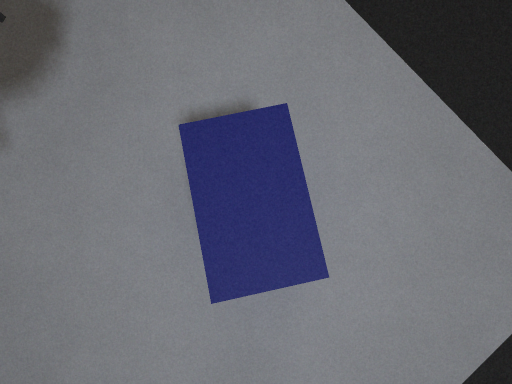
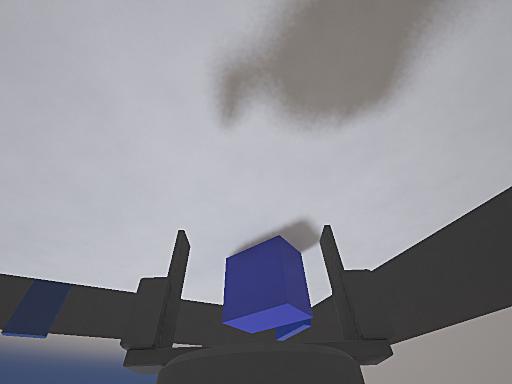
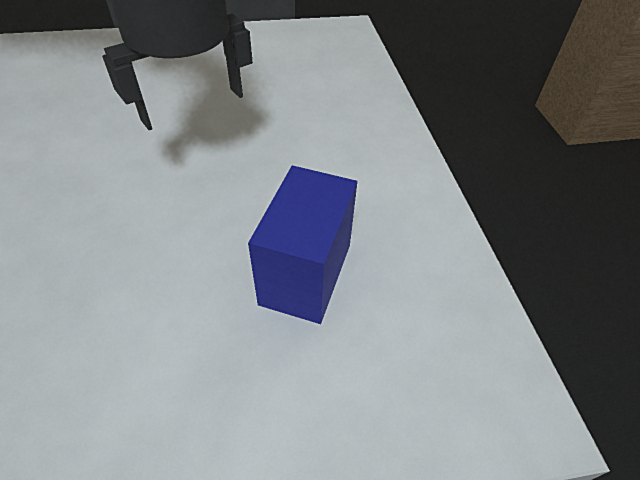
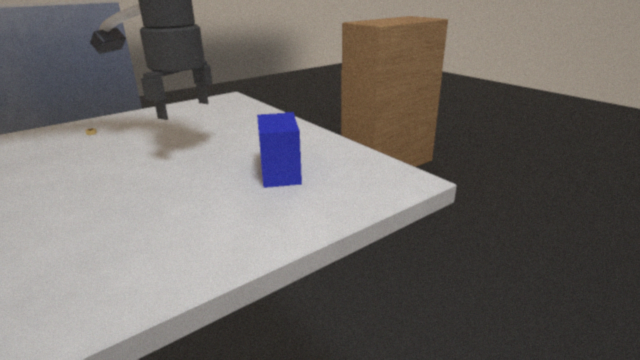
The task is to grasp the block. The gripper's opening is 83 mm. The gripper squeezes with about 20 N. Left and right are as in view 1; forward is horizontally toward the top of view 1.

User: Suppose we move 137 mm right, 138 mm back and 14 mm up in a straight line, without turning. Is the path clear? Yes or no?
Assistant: Yes
